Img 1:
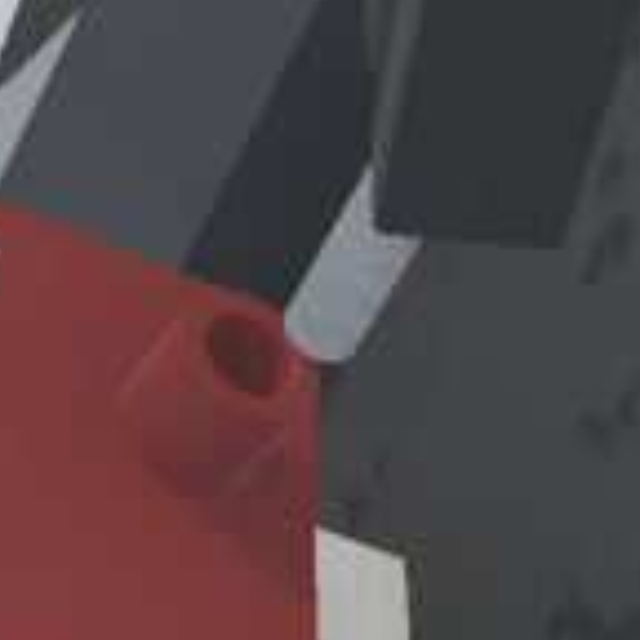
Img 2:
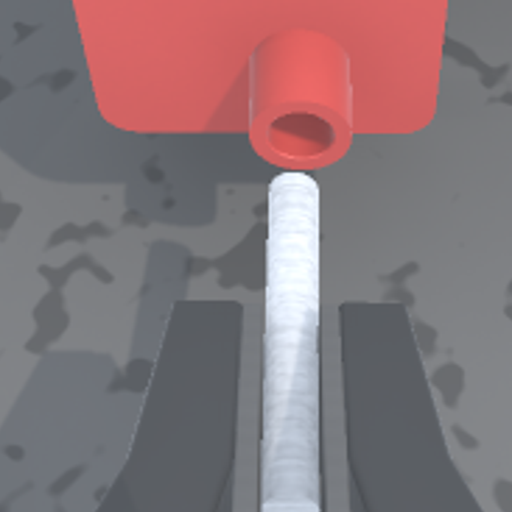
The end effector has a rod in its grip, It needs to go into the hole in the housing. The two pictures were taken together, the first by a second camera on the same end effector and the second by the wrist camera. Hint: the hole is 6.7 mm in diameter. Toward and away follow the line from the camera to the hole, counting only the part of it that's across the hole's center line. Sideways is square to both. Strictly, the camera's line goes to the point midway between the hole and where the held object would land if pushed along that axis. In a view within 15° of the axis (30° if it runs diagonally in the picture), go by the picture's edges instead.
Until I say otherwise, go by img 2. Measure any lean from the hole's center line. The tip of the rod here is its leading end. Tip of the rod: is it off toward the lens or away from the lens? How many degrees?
Away from the lens, 10°
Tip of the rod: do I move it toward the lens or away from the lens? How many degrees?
Toward the lens, 10°
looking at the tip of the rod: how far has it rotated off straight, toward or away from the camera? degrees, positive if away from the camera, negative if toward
+10°
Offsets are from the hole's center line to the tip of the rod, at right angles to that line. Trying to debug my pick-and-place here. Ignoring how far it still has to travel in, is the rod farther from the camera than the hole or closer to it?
Farther
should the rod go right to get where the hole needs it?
yes
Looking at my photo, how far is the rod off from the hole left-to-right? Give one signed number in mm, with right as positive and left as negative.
-0.7 mm
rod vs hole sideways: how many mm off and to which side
0.7 mm, left
